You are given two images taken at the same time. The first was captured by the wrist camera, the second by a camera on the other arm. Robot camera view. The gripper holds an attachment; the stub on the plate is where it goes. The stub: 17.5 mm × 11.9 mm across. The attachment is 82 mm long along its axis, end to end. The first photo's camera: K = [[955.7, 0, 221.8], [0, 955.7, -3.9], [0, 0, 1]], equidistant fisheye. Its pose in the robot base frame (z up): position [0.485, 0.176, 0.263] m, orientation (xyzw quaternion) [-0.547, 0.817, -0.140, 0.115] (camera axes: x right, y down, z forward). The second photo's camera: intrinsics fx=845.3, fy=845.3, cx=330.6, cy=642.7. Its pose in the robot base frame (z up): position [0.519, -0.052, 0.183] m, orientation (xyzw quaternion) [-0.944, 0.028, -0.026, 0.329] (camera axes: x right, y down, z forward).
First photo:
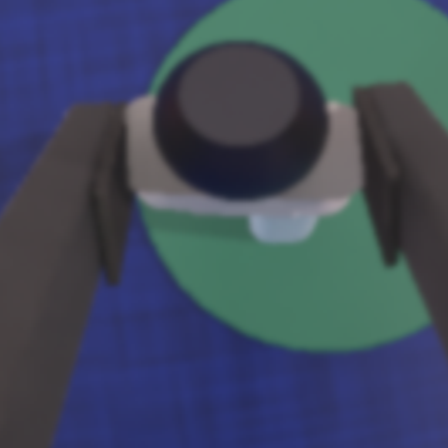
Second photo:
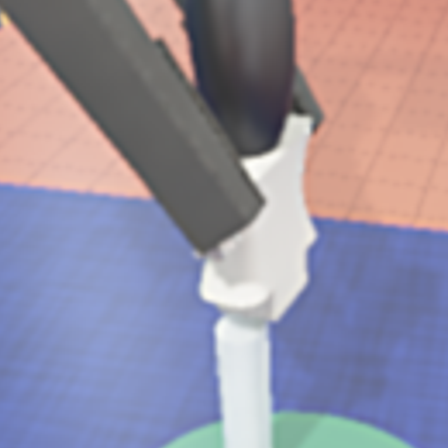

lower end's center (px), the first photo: (243, 176)
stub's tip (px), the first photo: (288, 189)
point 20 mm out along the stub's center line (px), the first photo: (292, 173)
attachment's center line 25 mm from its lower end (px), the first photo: (242, 158)
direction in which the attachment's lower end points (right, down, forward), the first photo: [0.03, 0.31, 0.95]
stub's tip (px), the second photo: (241, 324)
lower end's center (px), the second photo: (263, 295)
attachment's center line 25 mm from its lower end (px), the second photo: (255, 200)
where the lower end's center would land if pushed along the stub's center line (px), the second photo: (263, 308)
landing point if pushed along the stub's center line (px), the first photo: (244, 179)
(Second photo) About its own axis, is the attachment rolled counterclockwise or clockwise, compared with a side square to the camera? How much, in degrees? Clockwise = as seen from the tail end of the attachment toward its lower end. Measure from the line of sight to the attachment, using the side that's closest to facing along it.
26° clockwise
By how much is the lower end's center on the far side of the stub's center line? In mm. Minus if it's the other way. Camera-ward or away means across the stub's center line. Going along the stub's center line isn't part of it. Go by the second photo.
8.0
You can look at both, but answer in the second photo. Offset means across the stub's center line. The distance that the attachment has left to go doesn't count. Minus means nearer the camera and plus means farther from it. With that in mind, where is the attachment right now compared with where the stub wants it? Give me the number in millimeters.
+8.0 mm
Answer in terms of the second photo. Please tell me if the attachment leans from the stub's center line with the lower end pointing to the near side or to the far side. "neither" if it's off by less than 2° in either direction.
neither
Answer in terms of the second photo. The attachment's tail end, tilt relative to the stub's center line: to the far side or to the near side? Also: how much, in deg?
1° to the far side
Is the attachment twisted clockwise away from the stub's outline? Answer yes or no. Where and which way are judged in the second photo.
Yes
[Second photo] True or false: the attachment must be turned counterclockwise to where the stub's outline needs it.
True
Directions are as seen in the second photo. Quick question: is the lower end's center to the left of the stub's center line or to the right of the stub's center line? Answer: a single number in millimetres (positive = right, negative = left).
6.1
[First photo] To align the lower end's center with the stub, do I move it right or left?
right
